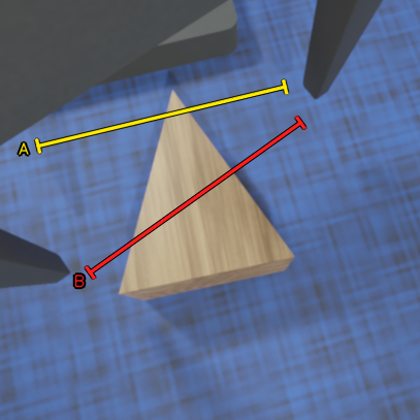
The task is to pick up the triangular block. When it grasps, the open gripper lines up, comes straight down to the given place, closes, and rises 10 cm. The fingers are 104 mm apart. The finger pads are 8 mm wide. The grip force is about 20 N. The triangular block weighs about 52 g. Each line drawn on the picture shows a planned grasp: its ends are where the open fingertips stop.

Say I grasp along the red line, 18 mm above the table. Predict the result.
It's held firmly, and lifts cleanly.
